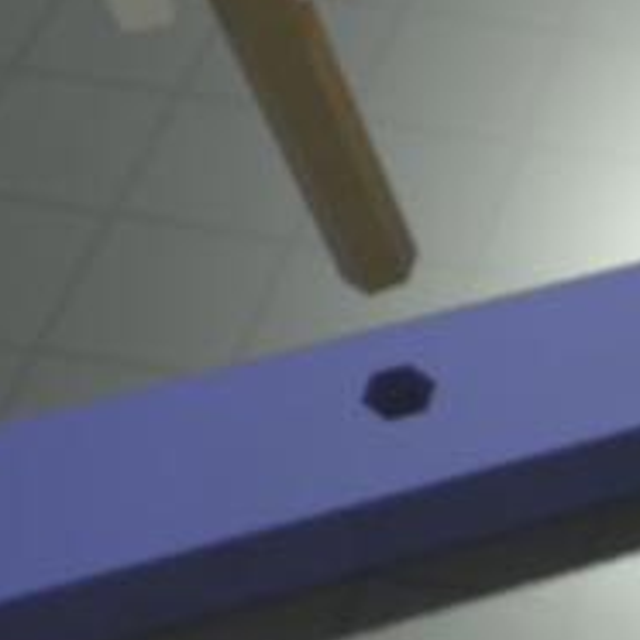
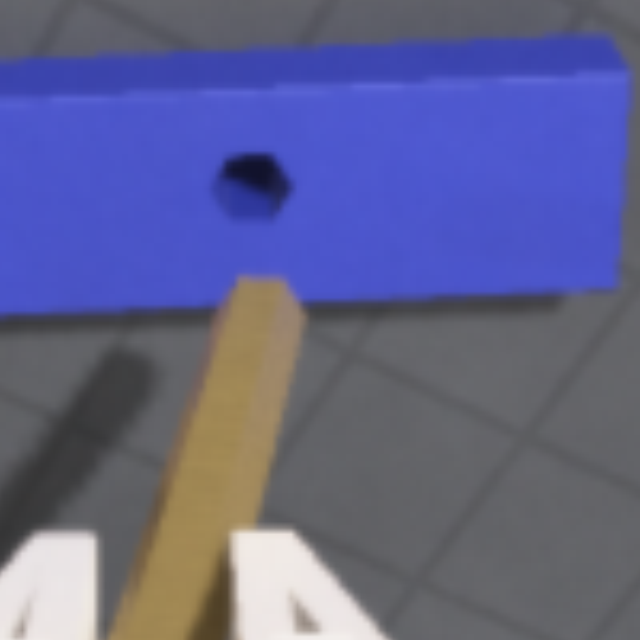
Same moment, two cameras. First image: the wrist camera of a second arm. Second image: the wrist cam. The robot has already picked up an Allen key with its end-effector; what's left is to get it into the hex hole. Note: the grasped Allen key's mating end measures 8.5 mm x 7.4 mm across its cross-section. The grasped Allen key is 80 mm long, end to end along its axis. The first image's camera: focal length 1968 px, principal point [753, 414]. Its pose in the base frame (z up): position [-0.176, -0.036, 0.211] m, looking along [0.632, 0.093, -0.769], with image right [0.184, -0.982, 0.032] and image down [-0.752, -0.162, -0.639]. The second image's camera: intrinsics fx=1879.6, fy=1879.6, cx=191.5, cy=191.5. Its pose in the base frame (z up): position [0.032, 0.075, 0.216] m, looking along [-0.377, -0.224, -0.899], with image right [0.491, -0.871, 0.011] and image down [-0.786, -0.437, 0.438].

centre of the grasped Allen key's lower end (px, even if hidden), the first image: [382, 269]
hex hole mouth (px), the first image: [398, 392]
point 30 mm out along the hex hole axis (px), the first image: [367, 204]
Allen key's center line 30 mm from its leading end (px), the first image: [287, 60]
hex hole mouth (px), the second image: [251, 188]
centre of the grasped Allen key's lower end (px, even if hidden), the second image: [262, 309]
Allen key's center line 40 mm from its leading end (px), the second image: [190, 561]
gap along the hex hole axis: 22 mm
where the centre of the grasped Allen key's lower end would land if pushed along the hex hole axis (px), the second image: [252, 205]
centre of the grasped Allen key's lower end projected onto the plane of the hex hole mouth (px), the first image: [404, 404]

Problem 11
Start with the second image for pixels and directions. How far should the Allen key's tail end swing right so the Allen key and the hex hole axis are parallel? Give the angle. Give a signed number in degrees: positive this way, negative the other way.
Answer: 10

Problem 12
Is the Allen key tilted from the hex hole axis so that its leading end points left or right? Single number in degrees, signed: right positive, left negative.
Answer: 10

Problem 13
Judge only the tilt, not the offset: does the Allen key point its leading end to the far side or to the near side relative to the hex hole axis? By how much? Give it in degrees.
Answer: far side, 1 deg

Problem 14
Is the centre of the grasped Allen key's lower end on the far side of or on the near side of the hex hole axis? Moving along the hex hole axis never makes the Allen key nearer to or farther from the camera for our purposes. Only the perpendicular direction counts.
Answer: far side

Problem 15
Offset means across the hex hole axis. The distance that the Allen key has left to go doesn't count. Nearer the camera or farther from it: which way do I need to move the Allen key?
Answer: Nearer the camera.
